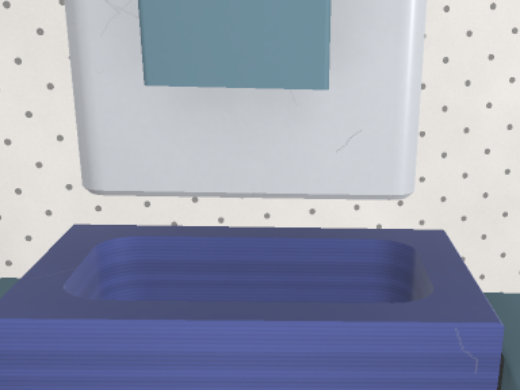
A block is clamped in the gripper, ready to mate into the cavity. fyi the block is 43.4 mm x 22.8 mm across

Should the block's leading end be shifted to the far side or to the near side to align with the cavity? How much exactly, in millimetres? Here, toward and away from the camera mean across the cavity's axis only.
near side, 3 mm
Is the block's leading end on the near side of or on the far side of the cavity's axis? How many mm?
far side, 3 mm
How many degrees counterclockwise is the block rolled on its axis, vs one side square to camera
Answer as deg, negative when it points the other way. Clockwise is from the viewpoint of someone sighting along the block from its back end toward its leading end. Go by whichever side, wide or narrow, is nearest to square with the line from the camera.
-3.2
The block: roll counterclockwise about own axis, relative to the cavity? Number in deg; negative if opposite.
0.0
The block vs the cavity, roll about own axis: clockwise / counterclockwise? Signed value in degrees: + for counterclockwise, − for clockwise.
0.0
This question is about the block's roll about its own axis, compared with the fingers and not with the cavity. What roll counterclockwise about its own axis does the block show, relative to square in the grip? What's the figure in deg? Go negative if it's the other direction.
0.0
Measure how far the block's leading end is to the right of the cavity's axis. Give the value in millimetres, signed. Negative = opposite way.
0
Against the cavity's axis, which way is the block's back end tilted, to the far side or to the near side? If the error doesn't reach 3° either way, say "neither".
neither
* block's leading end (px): (253, 180)
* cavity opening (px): (254, 265)
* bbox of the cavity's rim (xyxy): [65, 236, 432, 302]
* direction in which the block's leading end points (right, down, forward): [-0.03, 0.92, 0.38]
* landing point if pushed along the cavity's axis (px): (254, 260)
